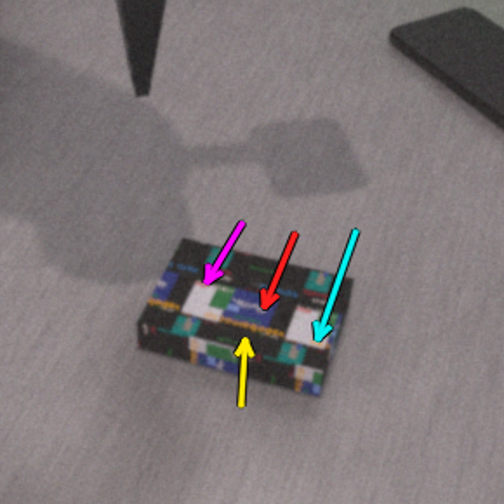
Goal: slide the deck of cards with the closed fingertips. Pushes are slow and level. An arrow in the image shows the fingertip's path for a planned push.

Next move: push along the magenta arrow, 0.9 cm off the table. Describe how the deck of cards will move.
It slides, and turns counterclockwise by about 25° (seen from above).
